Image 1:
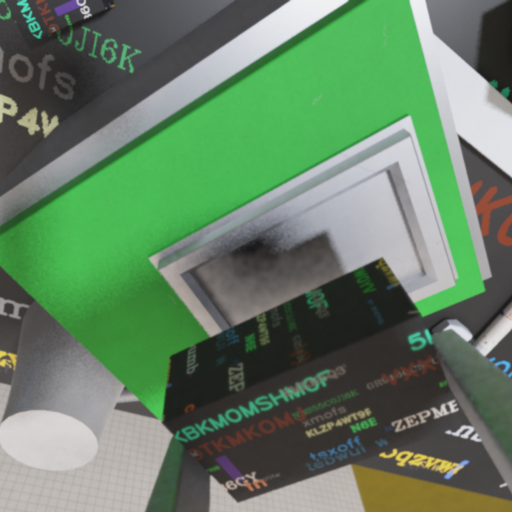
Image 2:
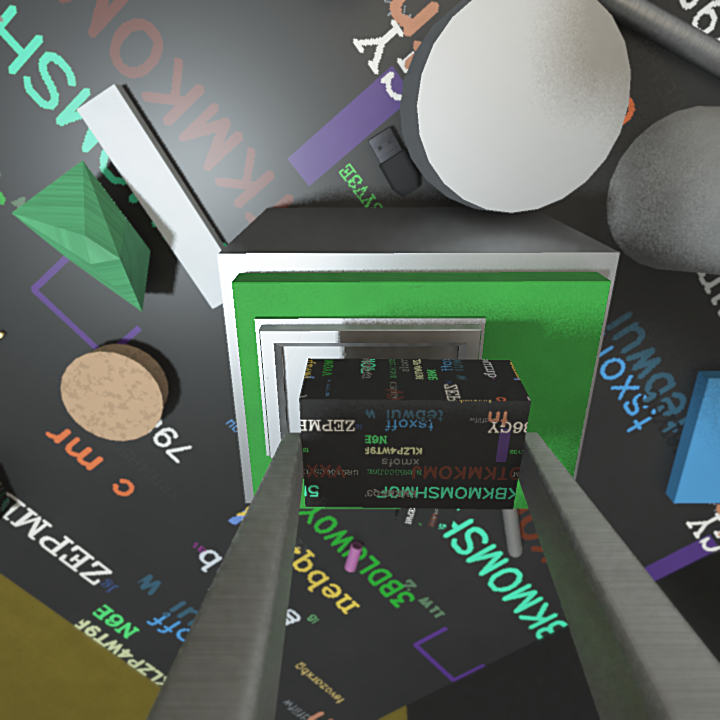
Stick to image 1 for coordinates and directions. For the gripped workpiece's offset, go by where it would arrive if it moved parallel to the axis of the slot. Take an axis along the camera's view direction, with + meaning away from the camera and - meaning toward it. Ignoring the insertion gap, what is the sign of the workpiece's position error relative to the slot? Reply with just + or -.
+

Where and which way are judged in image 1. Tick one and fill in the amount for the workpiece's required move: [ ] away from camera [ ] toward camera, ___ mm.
Toward camera, 8.3 mm

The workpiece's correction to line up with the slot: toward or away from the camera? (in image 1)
Toward

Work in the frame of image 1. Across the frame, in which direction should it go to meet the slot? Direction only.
right

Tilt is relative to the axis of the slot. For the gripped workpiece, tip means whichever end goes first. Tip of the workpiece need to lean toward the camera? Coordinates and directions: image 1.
Yes

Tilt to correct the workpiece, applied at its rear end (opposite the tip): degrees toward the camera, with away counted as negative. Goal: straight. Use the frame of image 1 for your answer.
-3°

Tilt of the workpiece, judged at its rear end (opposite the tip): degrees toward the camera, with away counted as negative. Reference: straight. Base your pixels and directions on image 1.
3°
